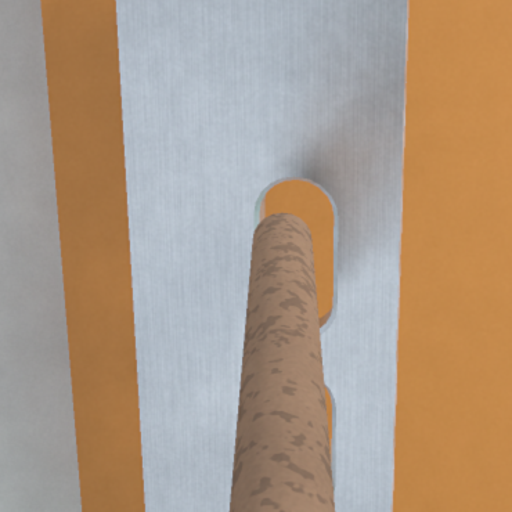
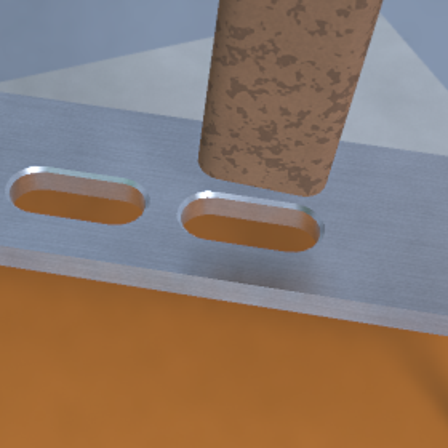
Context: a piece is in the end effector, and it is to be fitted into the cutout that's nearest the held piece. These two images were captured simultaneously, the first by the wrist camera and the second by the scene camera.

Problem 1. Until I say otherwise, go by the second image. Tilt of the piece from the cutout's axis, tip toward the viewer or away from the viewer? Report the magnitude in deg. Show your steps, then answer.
Tip at [262, 168]
30 mm back along its center line: [282, 77]
If it were straight, that would be at [274, 59]
The difference has a component of 14.9 px toward the viewer
At about 2.89 px/mm, that's 14.9 / 2.89 = 5.2 mm
Its tail end leans asin(5.2 / 30) = 10° that way, so its tip points away from the viewer
Answer: 10 deg away
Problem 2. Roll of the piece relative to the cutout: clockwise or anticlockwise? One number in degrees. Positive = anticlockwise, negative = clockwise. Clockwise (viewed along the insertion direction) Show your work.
Across its tip, its midline runs from [199, 155] to [325, 181]
Matched to the cutout, that would run from [199, 155] to [325, 181]
So it's rolled about 0°
Answer: 0
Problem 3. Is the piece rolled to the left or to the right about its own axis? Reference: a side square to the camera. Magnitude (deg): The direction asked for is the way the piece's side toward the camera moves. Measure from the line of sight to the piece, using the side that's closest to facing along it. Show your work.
Across its tip, its midline runs from [199, 155] to [325, 181]
Square to the camera, that would run from [199, 155] to [325, 182]
So it's rolled about 1° to the right
Answer: 1 deg right
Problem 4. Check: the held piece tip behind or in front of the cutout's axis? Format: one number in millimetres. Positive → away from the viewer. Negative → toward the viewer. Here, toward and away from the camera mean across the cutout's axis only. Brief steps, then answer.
The second image: tip at [262, 168], cutout at [250, 221]
The first image: tip at [282, 289], cutout at [295, 260]
Let g be the gap along the axis, d the offset away from the second image's camera, and s the offset to the right in the second image
s ≈ 1.4 mm
In the second image it looks 12.3 mm out along the axis: 0.73 g + 0.69 d = 12.3
In the first image it looks -0.4 mm across the axis (right is positive): -0.92 d - 0.4 s = -0.4
Solving: g = 17.0 mm, d = -0.2 mm
Answer: -0.2
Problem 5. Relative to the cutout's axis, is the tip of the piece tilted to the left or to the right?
Left
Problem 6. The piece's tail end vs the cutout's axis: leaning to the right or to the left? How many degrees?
4 deg right
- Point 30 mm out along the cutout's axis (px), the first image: [270, 327]
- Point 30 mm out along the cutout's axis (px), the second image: [261, 123]
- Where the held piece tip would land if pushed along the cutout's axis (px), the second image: [256, 222]
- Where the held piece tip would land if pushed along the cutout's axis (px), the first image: [296, 254]
